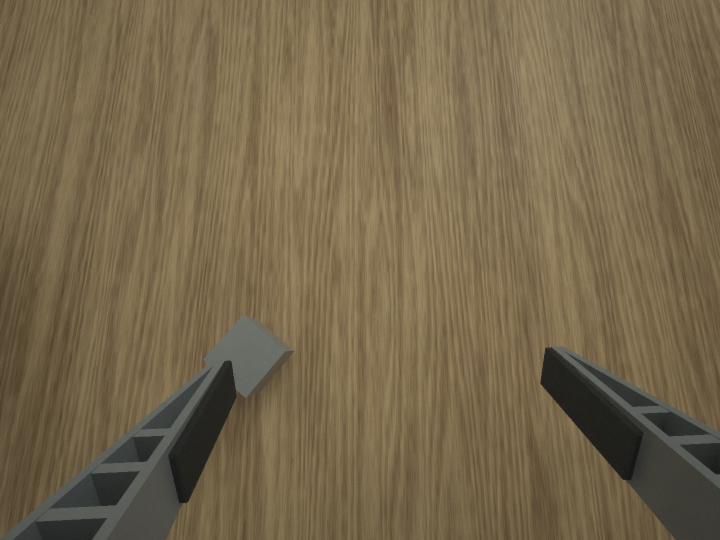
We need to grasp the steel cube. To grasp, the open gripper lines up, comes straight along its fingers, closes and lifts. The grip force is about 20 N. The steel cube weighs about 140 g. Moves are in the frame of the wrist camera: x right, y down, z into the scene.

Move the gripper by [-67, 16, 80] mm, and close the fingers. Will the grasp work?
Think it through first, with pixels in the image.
Open fingertips: [157, 361] and [329, 354]
Their height above the table: 10 mm
Way in: clear.
The fingers overlap it by 23 mm from their tips.
Width at the pads: 36 mm
Once gripped, the pads press on it head-on.
Weight: about 140 g
Center of mass: [252, 355]
The pads can hold that.
Answer: Yes.
